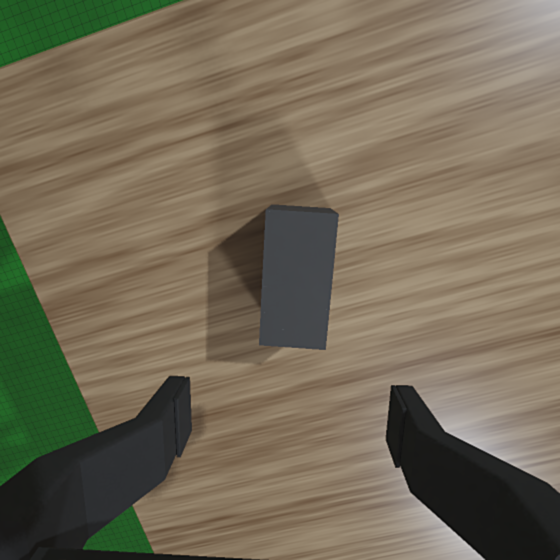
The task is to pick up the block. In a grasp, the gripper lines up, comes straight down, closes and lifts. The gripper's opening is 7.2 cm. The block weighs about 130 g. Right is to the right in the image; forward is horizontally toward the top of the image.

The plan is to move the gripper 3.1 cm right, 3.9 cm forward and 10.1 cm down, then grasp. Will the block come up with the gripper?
No.
